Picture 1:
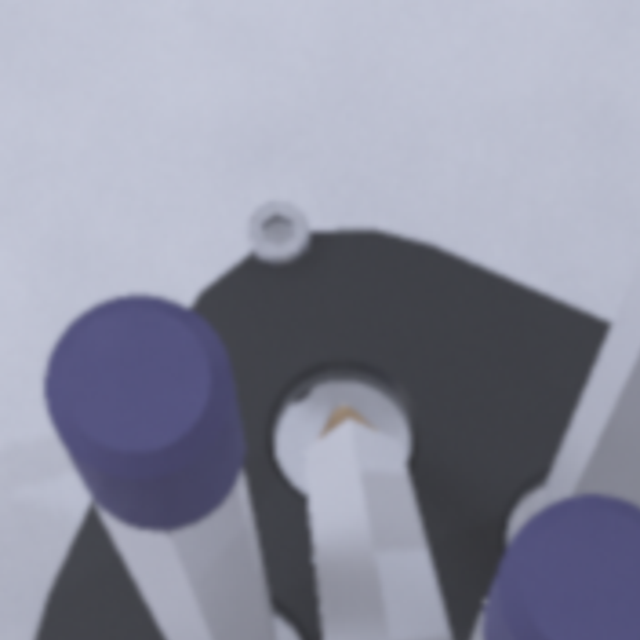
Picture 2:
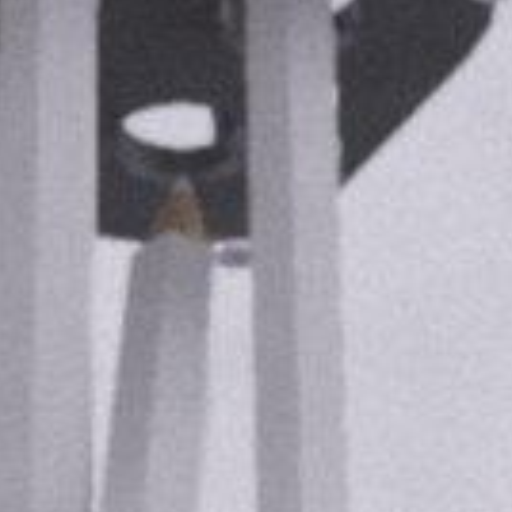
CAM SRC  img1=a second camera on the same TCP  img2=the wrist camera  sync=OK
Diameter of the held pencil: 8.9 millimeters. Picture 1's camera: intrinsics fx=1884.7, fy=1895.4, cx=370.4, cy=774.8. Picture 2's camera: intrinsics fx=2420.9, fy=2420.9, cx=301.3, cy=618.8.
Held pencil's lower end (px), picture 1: (341, 405)
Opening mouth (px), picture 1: (342, 434)
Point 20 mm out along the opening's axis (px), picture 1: (342, 364)
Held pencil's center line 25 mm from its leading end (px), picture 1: (357, 492)
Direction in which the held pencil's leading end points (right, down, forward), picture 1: [-0.06, -0.45, 0.89]
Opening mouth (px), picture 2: (182, 145)
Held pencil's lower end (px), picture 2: (183, 179)
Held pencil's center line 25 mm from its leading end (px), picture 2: (172, 299)
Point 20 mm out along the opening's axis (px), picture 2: (183, 325)
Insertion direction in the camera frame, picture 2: [-0.02, -0.93, 0.37]
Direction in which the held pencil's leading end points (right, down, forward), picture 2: [0.00, -0.58, 0.81]
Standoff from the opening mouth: 2.6 mm
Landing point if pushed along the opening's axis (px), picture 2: (182, 156)
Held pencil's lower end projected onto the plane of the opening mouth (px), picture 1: (341, 413)

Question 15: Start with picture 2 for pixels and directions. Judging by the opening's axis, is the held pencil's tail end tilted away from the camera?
No

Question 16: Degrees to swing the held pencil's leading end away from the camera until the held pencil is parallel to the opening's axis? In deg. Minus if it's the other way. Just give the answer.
-33

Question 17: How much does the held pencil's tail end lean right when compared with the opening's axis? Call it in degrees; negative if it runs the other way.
-2

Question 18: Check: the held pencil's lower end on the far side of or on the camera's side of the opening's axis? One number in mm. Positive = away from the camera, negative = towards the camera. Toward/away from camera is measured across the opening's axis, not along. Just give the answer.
2.0

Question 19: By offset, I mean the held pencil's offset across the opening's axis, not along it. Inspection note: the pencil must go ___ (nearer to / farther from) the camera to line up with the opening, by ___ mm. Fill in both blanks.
Nearer to, 2.0 mm
